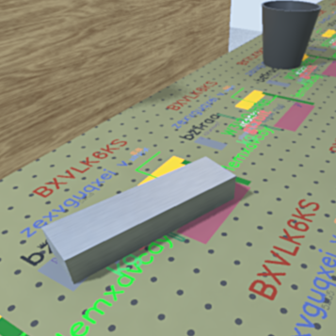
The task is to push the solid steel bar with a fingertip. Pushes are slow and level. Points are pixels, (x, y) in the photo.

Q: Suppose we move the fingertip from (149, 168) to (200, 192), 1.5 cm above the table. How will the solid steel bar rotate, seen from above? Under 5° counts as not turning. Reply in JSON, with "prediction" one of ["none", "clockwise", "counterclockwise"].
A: {"prediction": "clockwise"}
